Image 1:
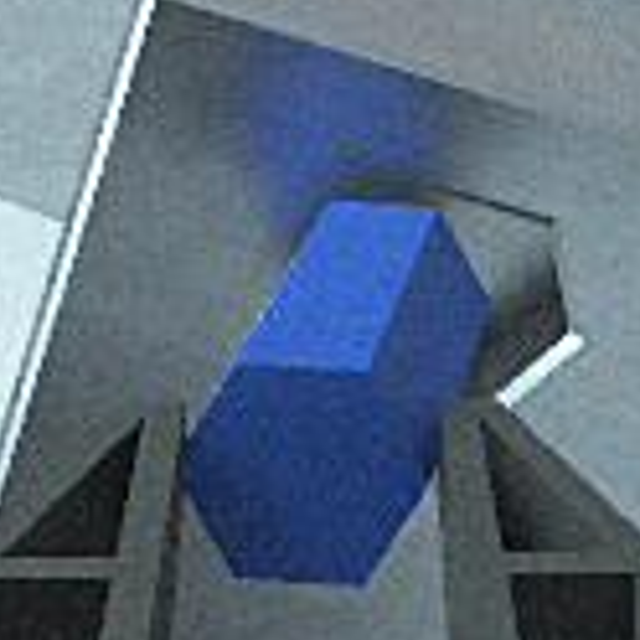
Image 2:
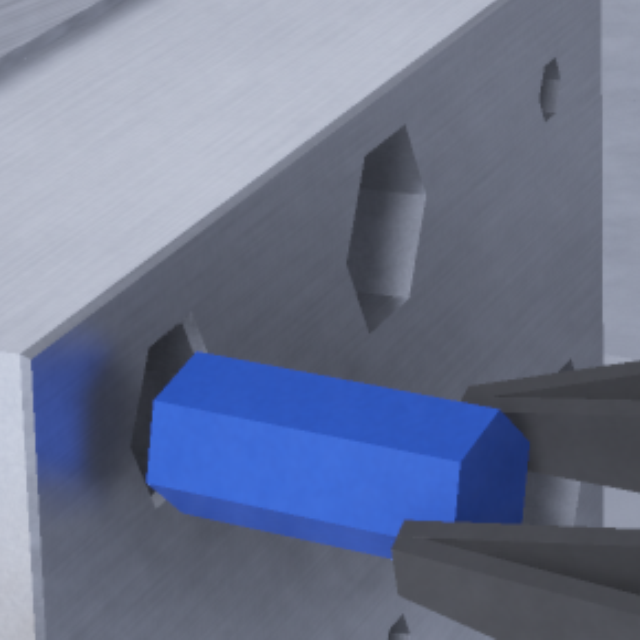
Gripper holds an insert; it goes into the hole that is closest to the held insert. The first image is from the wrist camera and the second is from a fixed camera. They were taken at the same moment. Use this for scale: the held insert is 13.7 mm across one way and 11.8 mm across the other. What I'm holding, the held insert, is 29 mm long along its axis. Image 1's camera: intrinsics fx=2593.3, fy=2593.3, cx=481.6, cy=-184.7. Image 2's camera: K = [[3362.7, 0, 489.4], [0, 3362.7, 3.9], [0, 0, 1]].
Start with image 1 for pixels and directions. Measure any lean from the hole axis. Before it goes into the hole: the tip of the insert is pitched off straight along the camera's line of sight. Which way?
Away from the lens
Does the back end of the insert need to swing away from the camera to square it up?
Yes
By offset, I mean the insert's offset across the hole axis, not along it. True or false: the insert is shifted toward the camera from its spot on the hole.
True
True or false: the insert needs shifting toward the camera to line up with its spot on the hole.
False
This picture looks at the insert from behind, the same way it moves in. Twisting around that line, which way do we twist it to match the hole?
Clockwise.
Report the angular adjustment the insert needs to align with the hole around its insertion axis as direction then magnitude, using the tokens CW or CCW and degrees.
CW 17
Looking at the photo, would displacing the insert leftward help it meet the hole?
No
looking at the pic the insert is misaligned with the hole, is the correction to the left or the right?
to the right
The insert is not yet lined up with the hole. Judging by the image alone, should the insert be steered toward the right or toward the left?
Toward the right
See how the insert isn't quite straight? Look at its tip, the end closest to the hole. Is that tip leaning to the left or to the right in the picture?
Right
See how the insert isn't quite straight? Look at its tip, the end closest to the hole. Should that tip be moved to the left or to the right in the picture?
Left
